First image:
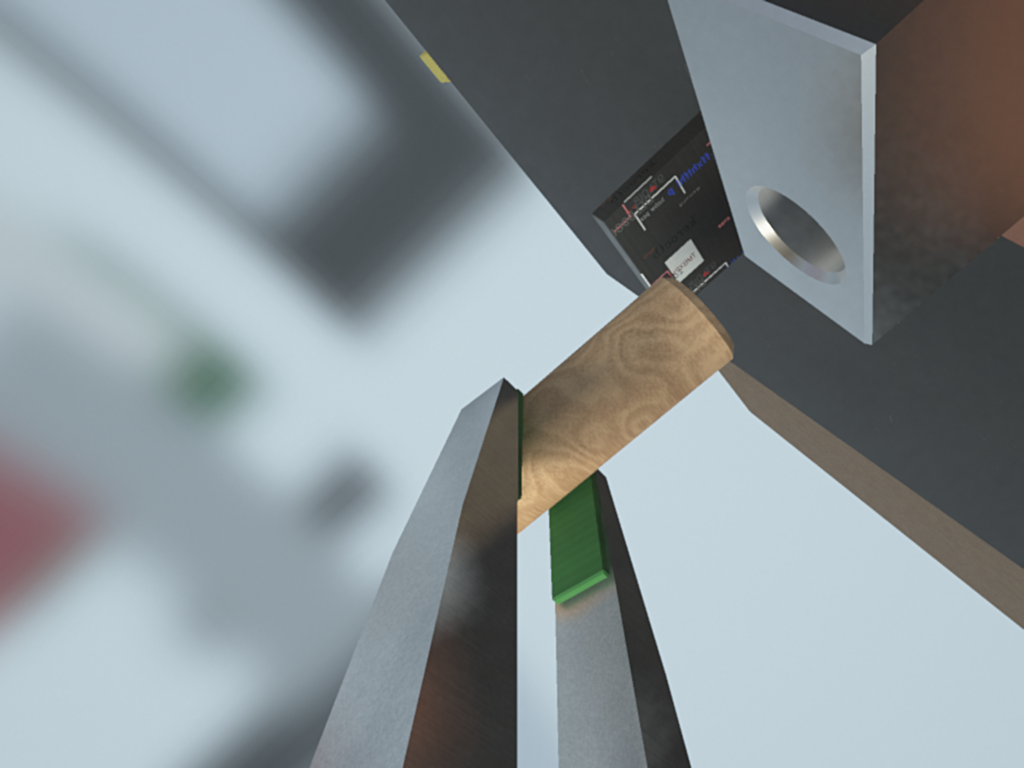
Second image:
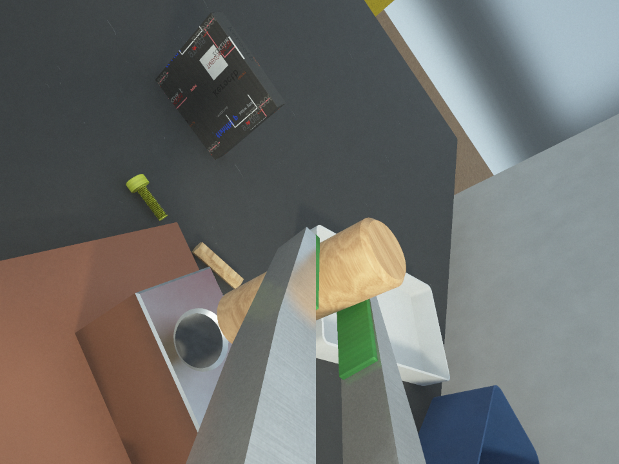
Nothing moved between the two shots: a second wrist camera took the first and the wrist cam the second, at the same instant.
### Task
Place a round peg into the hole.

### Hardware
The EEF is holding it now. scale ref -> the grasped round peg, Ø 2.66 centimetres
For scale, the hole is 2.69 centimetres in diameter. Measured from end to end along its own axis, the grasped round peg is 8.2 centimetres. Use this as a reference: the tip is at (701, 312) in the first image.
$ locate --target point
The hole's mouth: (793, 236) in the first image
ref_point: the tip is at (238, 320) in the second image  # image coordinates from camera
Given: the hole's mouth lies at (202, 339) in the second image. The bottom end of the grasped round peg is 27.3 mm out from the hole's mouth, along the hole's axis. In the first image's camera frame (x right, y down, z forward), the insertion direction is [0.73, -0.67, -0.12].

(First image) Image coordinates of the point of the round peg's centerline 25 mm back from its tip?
(623, 379)
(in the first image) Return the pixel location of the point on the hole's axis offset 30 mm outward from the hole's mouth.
(696, 322)
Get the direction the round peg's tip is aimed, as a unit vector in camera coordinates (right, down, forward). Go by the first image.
[0.75, -0.65, -0.15]
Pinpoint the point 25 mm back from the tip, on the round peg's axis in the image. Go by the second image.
(276, 302)
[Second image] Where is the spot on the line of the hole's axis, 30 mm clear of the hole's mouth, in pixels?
(240, 321)
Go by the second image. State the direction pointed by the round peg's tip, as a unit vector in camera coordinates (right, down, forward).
[-0.74, 0.42, 0.53]
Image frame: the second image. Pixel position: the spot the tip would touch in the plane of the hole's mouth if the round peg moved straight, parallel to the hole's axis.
(203, 335)
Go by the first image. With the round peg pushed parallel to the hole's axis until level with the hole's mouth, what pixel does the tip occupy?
(788, 235)
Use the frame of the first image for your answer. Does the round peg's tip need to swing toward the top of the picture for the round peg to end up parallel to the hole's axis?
Yes
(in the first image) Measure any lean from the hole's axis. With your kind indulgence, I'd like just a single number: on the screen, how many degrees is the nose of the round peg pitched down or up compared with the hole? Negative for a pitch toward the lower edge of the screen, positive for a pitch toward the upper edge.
-2°
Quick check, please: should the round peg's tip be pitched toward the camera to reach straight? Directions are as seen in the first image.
No
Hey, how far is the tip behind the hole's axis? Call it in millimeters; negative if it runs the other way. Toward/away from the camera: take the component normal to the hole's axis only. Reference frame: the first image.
1.7
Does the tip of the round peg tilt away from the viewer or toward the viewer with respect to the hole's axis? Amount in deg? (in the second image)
2 deg toward
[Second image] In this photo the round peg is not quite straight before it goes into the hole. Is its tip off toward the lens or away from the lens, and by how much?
Toward the lens, 2°
